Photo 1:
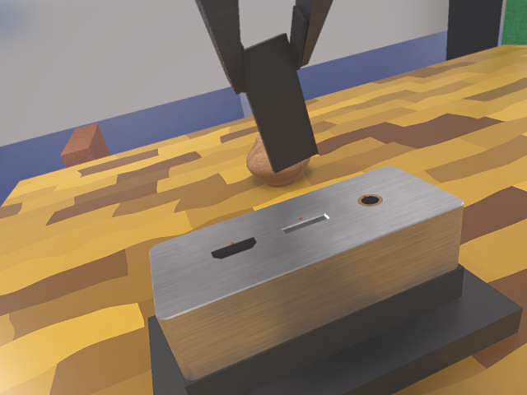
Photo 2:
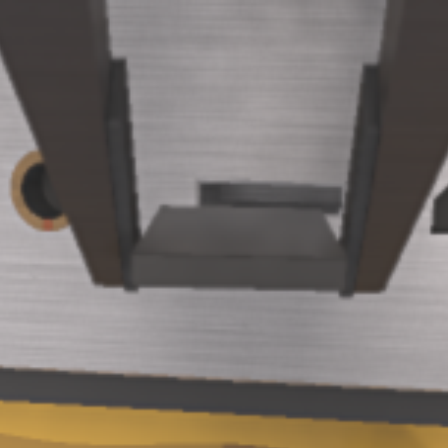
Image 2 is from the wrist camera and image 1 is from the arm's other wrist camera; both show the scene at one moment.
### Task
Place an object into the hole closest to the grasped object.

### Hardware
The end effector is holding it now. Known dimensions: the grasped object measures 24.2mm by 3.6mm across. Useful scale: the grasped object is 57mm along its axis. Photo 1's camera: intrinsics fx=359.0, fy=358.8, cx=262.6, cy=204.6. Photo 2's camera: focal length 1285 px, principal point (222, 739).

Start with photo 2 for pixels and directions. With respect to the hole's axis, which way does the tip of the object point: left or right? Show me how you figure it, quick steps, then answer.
Tip at (240, 219)
50 mm back along its center line: (239, 264)
If it were straight, that would be at (181, 261)
The difference has a component of 57.7 px right
At about 8.4 px/mm, that's 57.7 / 8.4 = 6.9 mm
Its rear end leans asin(6.9 / 50) = 8° that way, so its tip points left
Answer: left
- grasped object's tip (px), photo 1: (295, 162)
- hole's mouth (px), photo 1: (305, 223)
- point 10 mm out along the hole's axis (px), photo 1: (302, 207)
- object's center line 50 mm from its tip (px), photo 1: (264, 60)
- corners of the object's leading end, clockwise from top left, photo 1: (272, 171), (315, 151), (318, 153), (275, 174)
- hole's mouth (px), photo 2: (270, 199)
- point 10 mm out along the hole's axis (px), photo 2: (262, 203)
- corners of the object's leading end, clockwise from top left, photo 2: (160, 205), (321, 208), (319, 234), (160, 230)
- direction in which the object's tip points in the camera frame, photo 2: [0.02, -0.46, 0.89]
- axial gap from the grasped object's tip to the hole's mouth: 35.9 mm
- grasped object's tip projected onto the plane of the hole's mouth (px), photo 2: (269, 199)
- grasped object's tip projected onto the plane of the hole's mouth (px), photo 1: (305, 223)
